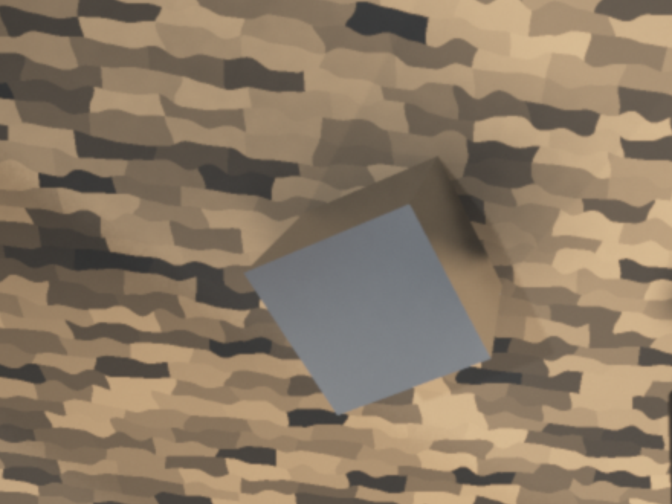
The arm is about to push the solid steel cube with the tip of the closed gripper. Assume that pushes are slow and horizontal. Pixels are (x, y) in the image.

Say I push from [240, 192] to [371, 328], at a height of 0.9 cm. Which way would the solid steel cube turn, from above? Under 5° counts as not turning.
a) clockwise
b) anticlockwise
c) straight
b
